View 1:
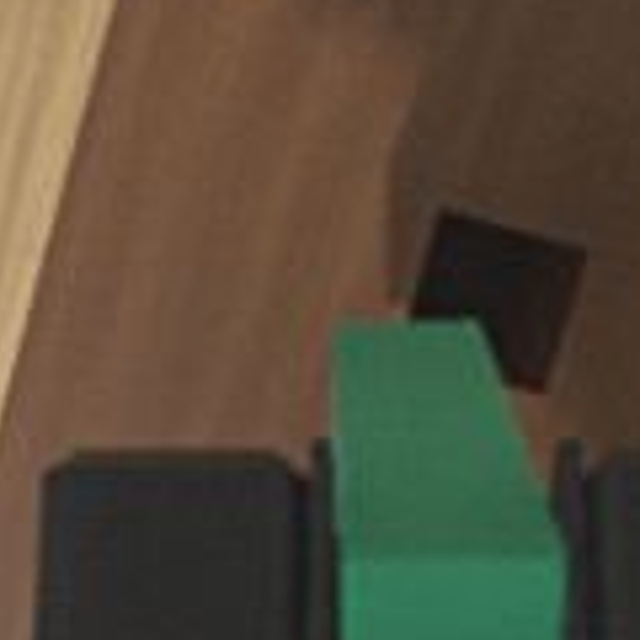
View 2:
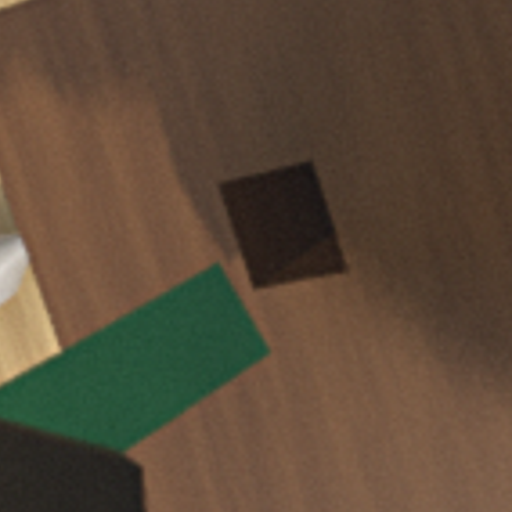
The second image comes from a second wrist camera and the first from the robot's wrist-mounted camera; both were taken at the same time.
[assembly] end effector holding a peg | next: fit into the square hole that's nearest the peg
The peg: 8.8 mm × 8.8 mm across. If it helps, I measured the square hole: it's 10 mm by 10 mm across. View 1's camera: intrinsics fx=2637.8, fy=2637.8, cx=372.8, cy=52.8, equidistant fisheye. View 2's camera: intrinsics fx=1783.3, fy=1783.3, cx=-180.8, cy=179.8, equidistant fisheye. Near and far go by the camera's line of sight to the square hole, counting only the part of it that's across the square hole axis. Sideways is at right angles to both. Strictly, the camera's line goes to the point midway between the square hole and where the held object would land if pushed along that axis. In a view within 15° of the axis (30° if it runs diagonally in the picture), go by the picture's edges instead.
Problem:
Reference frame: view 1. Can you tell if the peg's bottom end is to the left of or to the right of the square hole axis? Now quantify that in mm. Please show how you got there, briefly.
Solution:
Tip at x=404, y=392, square hole at x=492, y=302
Gap along the axis ≈ 8.6 mm
Pushed straight in, it lands at x=402, y=361
Its miss has a component of 89.5 px to the left
Scale that way ≈ 15.61 px/mm
Offset = 89.5 / 15.61 = 5.7 mm
Final answer: Left, 5.7 mm
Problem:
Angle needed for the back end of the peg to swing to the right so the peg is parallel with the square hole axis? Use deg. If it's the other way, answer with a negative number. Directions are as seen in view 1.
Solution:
-1
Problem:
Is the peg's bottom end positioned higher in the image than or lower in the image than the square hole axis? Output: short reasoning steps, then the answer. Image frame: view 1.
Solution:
Tip at x=404, y=392, square hole at x=492, y=302
Gap along the axis ≈ 8.6 mm
Pushed straight in, it lands at x=402, y=361
Its miss has a component of 58.7 px toward the bottom of the picture
Scale that way ≈ 15.26 px/mm
Offset = 58.7 / 15.26 = 3.8 mm
Final answer: Lower
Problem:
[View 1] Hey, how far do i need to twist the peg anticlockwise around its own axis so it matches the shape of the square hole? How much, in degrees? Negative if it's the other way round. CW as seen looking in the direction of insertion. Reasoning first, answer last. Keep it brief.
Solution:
Across its tip, its midline runs from x=332, y=392 to x=476, y=391
Matched to the square hole, that would run from x=335, y=372 to x=473, y=411
So it's rolled about 16° anticlockwise
Final answer: -16
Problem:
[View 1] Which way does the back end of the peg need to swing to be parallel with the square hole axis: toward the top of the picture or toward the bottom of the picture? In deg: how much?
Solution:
Down, 2 deg
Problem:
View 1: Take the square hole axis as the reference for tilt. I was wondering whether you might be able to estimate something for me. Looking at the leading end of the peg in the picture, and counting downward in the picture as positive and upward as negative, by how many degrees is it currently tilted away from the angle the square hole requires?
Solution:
+2°
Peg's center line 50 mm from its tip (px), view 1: x=445, y=615
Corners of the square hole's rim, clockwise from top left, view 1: x=439, y=207, x=590, y=249, x=544, y=397, x=395, y=355
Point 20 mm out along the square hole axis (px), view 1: x=509, y=370
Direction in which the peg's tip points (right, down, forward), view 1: [-0.02, -0.06, 1.00]
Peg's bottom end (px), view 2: x=210, y=327
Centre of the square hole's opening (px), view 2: x=282, y=226
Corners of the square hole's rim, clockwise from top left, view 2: x=216, y=183, x=312, y=159, x=349, y=271, x=252, y=290
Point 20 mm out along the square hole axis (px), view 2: x=161, y=307
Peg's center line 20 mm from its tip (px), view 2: x=75, y=410
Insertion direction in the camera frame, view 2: [0.66, -0.29, 0.69]
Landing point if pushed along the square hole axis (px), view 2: x=259, y=292
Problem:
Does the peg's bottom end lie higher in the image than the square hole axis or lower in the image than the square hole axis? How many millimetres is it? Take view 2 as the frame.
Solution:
Lower, 3.5 mm
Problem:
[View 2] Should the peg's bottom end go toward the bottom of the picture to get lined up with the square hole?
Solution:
No
